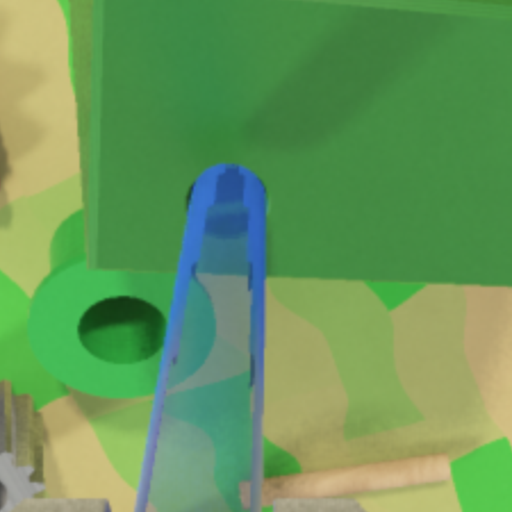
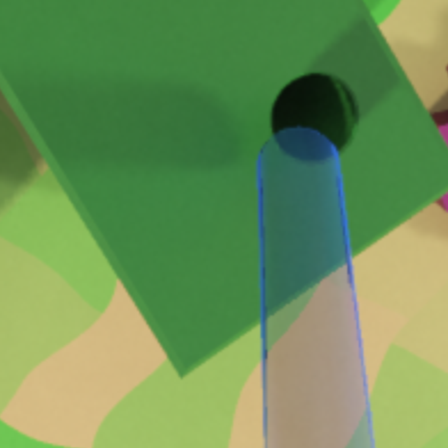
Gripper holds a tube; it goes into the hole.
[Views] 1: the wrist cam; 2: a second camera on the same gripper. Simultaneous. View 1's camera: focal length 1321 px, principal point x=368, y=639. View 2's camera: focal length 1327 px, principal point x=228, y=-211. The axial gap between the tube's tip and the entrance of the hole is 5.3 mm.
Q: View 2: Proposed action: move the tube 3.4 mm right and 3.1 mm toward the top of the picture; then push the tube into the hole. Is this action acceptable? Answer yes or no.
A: No. Tilt the tube's tail end 11.9 deg right and 18.1 deg toward the top of the picture, pivoting on its tip. Then make that move, and push it straight in.
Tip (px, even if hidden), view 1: x=229, y=200
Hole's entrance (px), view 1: x=228, y=203
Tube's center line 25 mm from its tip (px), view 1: x=222, y=269
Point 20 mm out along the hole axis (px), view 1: x=246, y=311
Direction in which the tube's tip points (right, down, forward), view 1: [-0.06, -0.56, 0.82]
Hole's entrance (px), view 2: x=314, y=118
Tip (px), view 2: x=298, y=159
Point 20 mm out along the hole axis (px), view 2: x=368, y=166
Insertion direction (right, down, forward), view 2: [-0.21, 0.00, 0.98]
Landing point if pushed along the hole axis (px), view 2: x=285, y=146
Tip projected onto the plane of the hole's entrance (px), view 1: x=224, y=172
